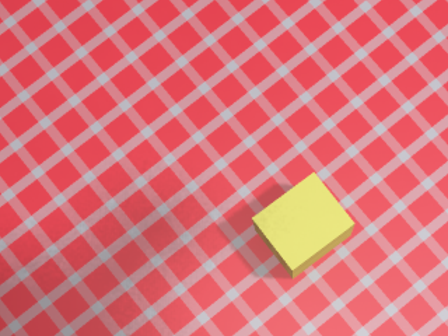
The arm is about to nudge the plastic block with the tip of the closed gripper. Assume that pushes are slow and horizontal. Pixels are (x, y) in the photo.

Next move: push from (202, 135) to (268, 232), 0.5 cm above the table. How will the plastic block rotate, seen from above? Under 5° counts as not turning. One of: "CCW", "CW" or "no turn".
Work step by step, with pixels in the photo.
In the photo, it goes mostly down.
The center of mass is at (303, 227).
The push's line passes left of the center of mass.
Pushing down, left of the center of mass, turns it counterclockwise.
Answer: CCW
